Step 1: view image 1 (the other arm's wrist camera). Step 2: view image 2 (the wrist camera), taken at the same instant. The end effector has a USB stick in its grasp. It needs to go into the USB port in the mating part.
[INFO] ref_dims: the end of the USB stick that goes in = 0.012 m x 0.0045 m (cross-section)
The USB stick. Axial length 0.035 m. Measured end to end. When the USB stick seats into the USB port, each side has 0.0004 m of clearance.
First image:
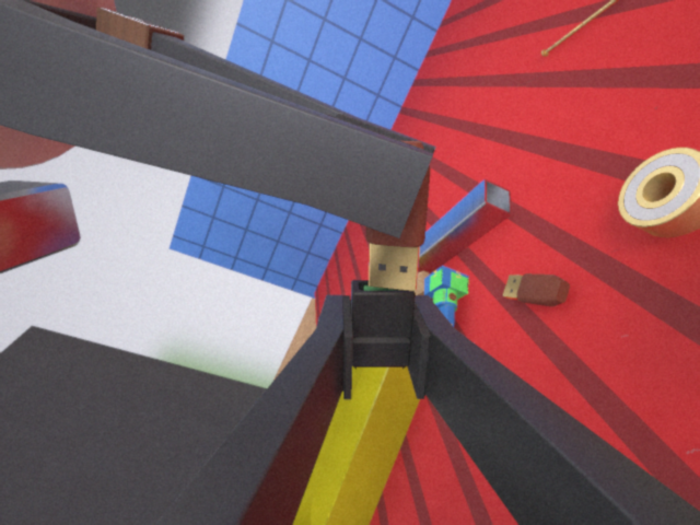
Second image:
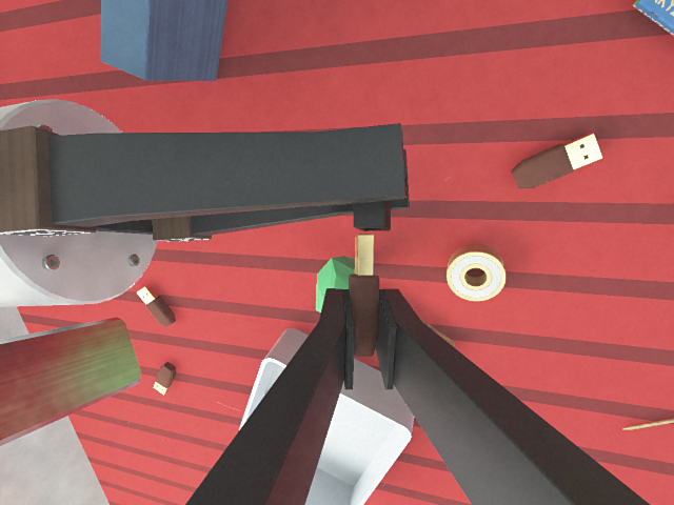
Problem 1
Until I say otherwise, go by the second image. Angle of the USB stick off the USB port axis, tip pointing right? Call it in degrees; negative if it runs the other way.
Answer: 0
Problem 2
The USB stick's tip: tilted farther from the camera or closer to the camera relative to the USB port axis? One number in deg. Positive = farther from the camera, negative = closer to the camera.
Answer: 1
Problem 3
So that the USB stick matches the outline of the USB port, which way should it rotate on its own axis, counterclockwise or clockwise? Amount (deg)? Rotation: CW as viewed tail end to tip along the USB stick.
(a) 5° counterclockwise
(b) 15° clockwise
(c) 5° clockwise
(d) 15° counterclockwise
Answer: d
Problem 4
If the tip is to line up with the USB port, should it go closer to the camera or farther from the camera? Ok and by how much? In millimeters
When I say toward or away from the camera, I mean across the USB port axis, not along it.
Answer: Closer, 2.8 mm
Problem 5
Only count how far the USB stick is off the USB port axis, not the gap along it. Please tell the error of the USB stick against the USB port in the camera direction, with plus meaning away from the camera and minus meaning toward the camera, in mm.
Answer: +2.8 mm
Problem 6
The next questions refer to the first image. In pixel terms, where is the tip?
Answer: (393, 285)
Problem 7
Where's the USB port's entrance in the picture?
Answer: (382, 286)
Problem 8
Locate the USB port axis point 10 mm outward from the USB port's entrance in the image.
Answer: (384, 250)
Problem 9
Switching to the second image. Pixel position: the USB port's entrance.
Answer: (373, 229)
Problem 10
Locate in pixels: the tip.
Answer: (363, 235)
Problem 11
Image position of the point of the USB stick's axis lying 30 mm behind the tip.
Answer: (363, 334)
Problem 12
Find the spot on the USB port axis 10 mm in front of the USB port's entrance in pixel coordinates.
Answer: (372, 263)
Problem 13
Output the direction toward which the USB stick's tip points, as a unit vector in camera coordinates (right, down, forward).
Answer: [0.01, -1.00, 0.01]
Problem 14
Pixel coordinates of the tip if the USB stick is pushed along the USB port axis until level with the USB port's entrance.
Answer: (363, 230)
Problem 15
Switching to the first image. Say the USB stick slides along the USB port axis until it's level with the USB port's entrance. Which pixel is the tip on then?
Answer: (392, 291)
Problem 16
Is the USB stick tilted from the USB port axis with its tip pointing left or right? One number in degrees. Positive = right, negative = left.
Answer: 1
